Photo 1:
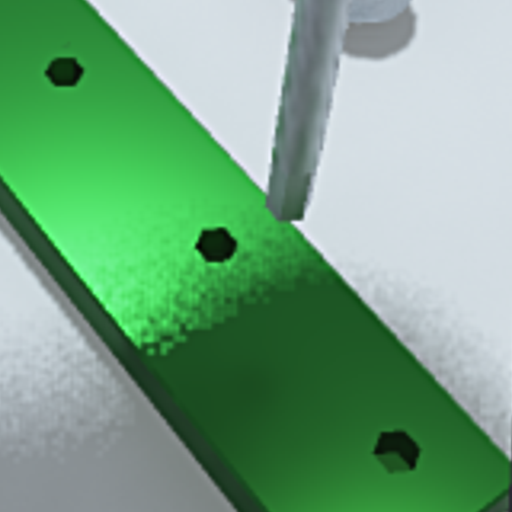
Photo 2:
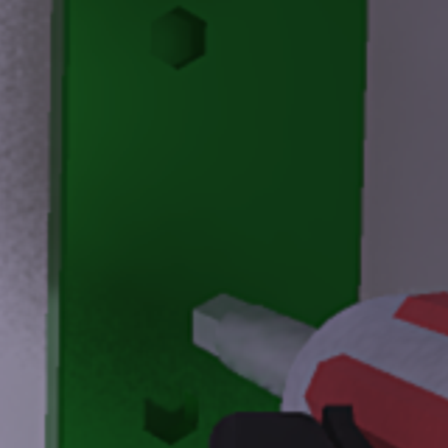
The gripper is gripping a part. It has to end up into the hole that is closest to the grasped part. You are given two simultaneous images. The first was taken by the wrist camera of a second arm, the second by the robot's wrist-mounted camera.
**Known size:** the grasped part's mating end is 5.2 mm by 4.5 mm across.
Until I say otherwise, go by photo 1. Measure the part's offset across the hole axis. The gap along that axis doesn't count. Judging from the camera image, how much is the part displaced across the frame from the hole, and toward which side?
8 mm toward the right
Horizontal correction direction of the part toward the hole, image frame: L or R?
L
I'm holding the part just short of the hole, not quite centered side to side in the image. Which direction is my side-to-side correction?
Leftward.
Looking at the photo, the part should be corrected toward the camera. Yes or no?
No
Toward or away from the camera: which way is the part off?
Toward the camera
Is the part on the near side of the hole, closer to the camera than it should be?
Yes
